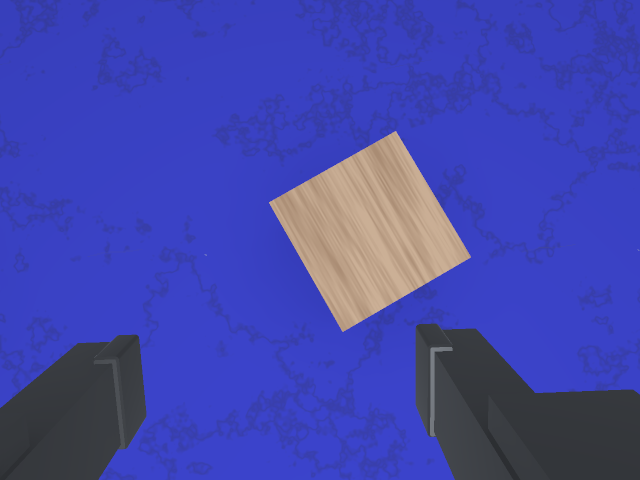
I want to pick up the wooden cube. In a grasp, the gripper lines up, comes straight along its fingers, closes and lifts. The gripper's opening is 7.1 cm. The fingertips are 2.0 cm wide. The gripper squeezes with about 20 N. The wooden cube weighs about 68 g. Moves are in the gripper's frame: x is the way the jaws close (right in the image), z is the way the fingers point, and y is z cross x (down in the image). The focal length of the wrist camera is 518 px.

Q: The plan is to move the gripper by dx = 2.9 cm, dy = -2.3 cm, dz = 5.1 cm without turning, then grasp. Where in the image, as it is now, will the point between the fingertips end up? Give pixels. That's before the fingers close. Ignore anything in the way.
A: (367, 243)

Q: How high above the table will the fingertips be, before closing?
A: 3.5 cm

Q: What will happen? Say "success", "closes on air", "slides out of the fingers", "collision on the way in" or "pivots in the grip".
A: success

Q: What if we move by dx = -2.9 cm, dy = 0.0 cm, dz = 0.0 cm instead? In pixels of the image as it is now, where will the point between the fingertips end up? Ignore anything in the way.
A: (167, 375)

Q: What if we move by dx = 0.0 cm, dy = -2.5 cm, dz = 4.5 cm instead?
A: (284, 244)

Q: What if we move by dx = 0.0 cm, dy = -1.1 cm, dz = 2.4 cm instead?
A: (282, 305)

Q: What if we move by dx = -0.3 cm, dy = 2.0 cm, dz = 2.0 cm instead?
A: (277, 405)

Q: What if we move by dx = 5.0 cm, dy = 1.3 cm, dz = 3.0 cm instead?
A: (440, 363)

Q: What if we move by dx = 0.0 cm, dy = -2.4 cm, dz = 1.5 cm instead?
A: (279, 270)

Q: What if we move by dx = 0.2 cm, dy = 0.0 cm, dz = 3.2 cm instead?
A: (291, 329)

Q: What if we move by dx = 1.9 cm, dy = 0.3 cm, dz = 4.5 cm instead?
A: (341, 321)
